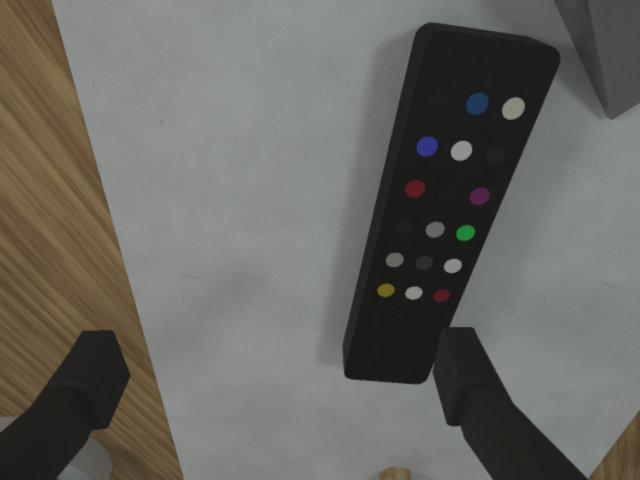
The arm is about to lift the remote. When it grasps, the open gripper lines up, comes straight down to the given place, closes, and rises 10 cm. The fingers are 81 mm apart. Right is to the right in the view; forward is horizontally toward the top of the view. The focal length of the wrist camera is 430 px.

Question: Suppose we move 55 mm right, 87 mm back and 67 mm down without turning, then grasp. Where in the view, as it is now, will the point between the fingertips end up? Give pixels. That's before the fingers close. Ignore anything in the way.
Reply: (408, 365)

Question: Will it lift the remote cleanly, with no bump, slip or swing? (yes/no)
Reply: yes

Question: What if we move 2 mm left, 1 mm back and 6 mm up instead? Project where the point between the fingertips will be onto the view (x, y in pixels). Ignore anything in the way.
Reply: (270, 374)

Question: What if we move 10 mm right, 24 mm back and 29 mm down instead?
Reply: (319, 333)
